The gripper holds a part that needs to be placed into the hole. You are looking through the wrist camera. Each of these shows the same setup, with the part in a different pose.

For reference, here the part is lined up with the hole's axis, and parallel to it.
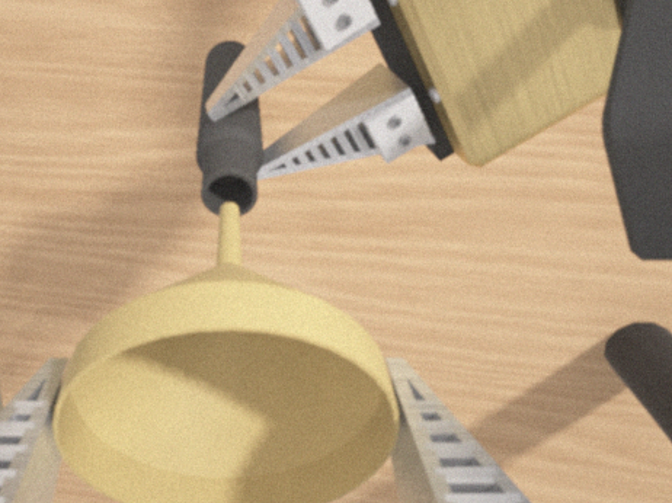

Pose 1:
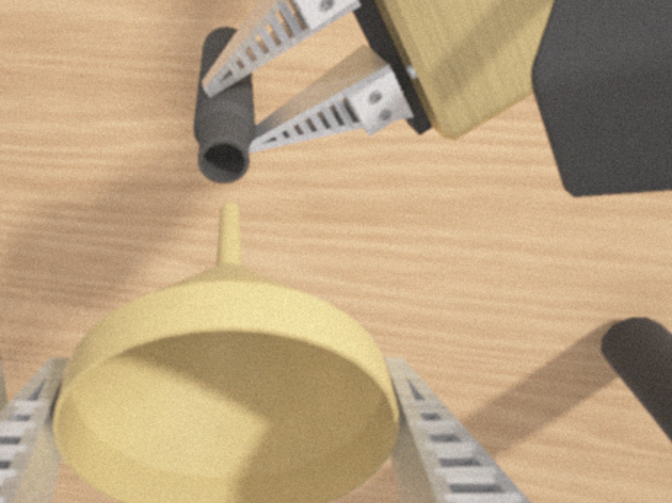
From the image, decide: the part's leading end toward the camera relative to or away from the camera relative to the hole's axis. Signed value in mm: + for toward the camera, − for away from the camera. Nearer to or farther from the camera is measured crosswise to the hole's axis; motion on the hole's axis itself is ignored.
0.6

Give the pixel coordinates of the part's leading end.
(229, 210)

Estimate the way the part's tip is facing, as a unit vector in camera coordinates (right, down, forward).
[-0.02, -0.63, 0.77]

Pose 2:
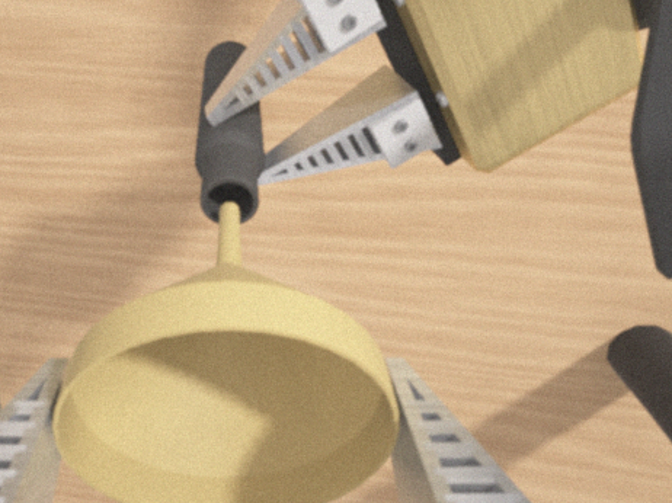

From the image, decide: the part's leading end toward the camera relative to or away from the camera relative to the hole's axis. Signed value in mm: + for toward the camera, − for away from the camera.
-1.6

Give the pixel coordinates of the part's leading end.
(229, 210)

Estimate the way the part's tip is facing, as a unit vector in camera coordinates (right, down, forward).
[-0.02, -0.63, 0.77]

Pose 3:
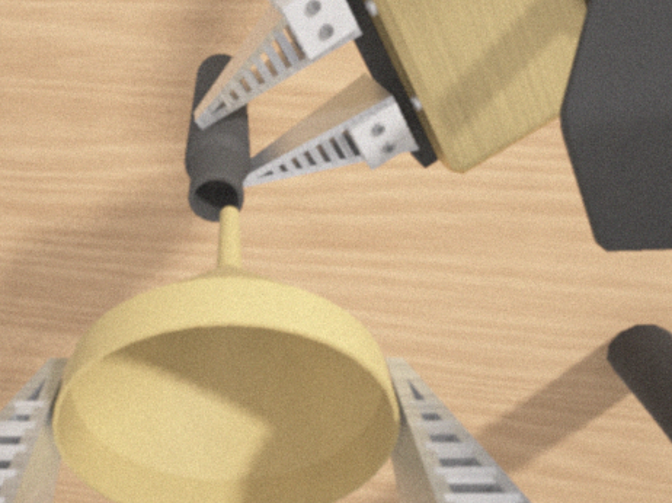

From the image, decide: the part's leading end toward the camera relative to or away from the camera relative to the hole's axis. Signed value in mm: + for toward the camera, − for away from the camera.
1.4

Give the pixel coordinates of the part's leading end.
(229, 214)

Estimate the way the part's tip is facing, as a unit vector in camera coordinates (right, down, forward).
[-0.02, -0.61, 0.79]

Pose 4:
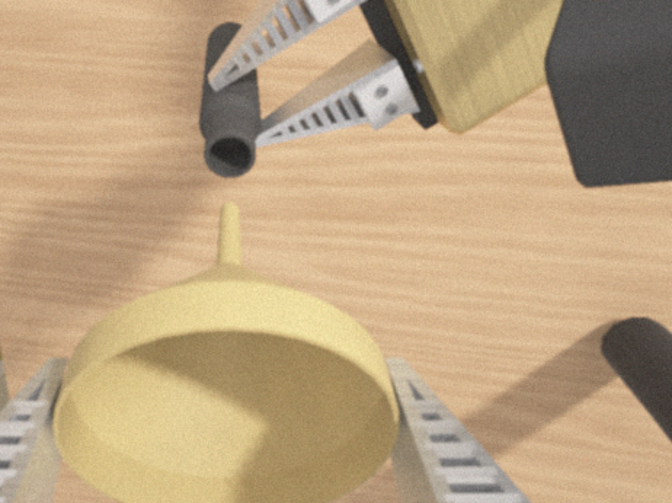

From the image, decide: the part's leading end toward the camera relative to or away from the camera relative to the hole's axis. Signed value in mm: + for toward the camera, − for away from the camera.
-1.3

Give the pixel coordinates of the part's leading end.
(229, 210)

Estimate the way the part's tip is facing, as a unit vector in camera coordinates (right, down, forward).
[-0.02, -0.63, 0.77]
